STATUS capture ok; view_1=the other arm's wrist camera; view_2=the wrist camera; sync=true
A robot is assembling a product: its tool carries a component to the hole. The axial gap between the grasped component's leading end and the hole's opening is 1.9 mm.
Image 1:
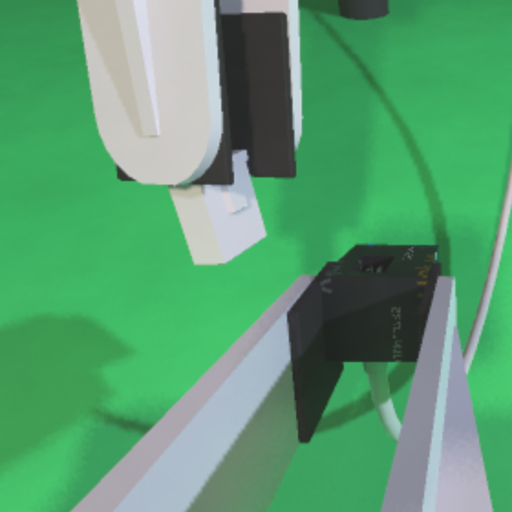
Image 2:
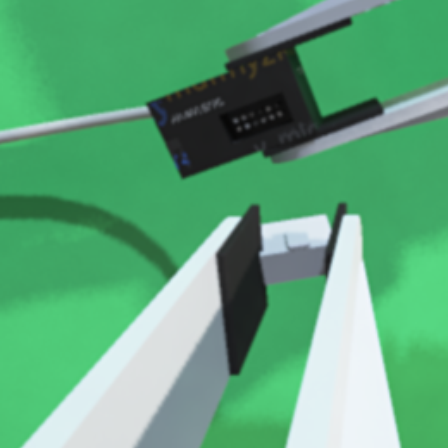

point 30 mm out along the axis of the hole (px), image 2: (223, 144)
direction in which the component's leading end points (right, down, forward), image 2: [-0.22, -0.40, 0.89]
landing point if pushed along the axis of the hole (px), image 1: (233, 260)

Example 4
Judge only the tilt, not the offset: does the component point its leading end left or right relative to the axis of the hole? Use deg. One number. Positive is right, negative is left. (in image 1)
+11

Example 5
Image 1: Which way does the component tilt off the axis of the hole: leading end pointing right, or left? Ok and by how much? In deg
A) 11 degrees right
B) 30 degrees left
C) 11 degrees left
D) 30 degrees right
A

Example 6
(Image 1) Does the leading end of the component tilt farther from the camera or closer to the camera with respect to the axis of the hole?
farther

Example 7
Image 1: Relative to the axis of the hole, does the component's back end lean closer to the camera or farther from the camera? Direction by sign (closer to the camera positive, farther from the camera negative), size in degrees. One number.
+7
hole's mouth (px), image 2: (256, 118)
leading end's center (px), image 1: (232, 250)
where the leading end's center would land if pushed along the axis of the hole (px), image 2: (296, 229)
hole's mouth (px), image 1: (372, 263)

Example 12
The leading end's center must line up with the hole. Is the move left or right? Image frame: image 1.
right

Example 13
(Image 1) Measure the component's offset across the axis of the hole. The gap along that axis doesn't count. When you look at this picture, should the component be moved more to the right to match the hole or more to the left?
right
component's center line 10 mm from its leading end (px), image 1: (217, 201)

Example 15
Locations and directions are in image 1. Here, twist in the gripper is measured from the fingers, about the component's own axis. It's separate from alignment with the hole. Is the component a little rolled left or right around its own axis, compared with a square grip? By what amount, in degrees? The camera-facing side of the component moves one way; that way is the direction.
4 degrees right

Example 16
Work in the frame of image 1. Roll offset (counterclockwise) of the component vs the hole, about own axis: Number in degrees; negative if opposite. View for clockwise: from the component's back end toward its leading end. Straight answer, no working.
-14
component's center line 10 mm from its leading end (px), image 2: (299, 249)
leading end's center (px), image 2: (295, 231)
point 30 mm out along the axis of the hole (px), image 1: (367, 101)
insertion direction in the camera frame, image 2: [-0.01, -0.34, 0.94]

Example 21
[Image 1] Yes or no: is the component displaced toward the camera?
No
